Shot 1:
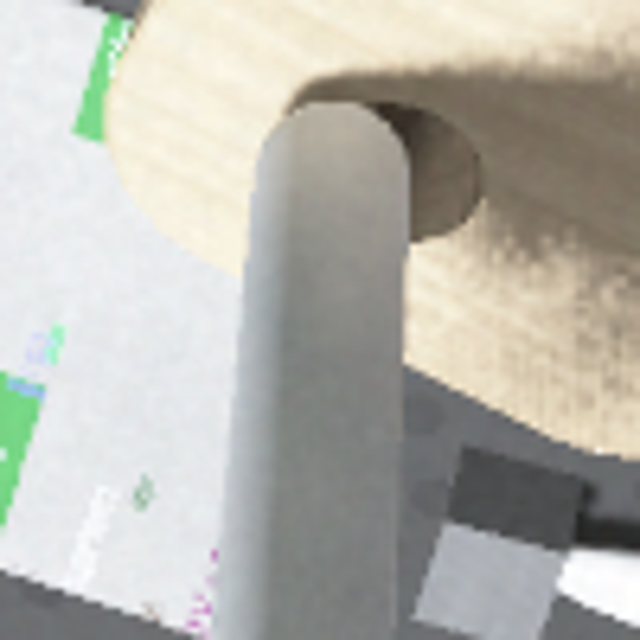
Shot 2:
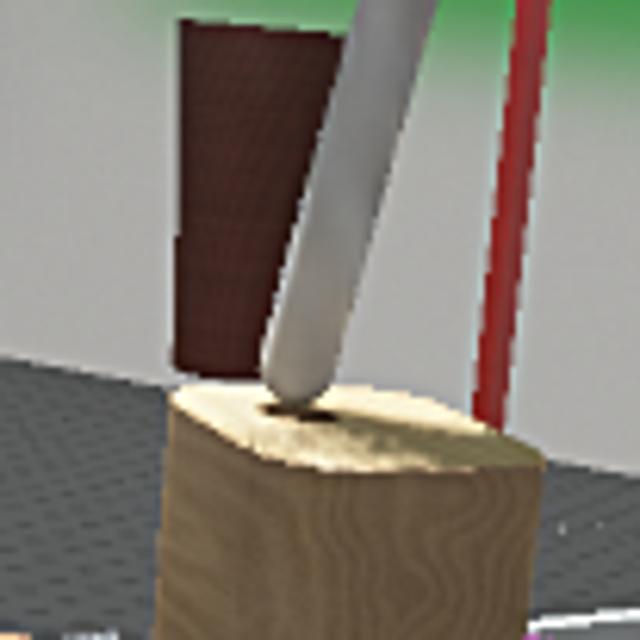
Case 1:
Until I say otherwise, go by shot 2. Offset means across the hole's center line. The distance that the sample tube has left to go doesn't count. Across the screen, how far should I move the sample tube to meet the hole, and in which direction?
1.3 mm to the right
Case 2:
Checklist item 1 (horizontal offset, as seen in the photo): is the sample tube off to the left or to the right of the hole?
Left
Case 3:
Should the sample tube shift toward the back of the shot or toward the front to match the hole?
Toward the front
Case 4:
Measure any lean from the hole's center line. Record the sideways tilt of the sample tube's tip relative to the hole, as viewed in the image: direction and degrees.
Left, 10°
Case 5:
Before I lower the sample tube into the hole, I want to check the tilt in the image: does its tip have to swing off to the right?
Yes
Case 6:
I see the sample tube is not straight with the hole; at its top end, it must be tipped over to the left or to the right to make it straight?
It must be tipped to the left.
